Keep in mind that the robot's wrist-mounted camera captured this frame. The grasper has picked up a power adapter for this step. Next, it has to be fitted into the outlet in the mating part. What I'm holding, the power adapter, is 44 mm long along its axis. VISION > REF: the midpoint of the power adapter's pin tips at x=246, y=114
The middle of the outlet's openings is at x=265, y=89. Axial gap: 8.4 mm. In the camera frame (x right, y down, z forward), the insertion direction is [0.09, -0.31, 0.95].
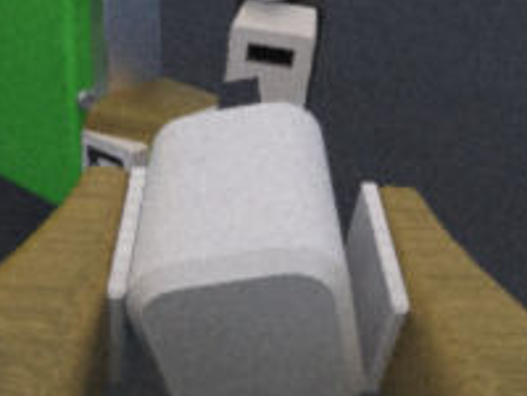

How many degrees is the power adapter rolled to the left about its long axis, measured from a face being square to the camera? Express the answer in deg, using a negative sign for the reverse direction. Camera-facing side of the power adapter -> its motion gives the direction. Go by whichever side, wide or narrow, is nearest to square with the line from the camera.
9

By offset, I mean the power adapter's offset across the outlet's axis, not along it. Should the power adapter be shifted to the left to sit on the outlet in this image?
No

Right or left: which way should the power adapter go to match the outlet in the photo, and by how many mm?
Right, 2.0 mm

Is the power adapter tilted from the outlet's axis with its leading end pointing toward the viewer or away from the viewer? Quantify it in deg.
10 degrees toward

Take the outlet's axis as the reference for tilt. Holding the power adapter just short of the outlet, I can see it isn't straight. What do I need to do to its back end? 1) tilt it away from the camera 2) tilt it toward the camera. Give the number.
2

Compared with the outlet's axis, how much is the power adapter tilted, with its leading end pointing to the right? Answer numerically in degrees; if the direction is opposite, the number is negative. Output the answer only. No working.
-10

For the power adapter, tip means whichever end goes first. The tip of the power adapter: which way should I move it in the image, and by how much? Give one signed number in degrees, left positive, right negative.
-10°

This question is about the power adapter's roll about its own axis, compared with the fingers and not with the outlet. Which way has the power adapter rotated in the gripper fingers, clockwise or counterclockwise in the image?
Counterclockwise

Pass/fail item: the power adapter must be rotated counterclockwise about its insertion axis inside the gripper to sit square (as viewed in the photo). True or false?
False

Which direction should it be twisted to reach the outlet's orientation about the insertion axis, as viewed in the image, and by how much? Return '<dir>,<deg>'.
clockwise,17

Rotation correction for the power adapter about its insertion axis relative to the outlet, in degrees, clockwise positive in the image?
+17

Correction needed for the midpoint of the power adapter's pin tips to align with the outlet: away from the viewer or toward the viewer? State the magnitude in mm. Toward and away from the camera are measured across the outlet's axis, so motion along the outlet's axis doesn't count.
1.6 mm toward

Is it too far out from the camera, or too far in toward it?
Too far out from the camera, 1.6 mm.
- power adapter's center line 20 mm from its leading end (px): x=248, y=201
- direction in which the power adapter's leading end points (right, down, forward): [-0.04, -0.51, 0.86]
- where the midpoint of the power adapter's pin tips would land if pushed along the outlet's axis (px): x=252, y=94
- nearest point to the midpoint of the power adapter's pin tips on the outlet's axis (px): x=260, y=108
